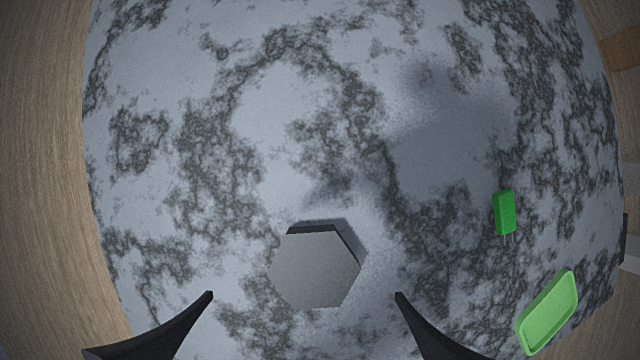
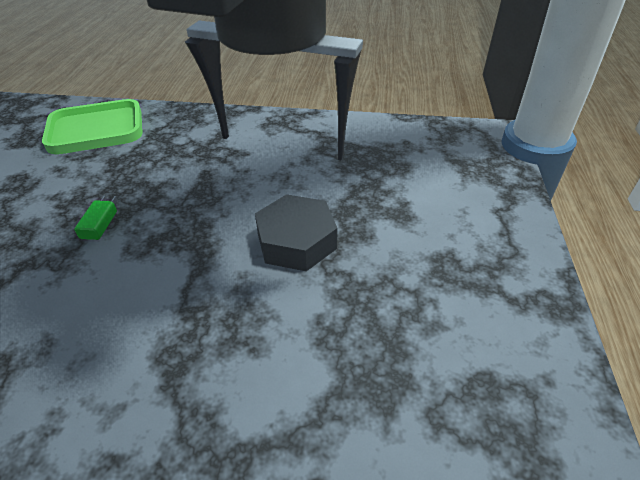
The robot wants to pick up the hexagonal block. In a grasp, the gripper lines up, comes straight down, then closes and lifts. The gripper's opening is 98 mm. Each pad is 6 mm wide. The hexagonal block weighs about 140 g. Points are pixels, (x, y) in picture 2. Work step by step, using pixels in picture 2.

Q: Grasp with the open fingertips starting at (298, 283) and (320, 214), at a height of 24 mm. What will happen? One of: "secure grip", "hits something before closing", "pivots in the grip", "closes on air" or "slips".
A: Way in: a finger hits the hexagonal block at (323, 208).
Answer: hits something before closing
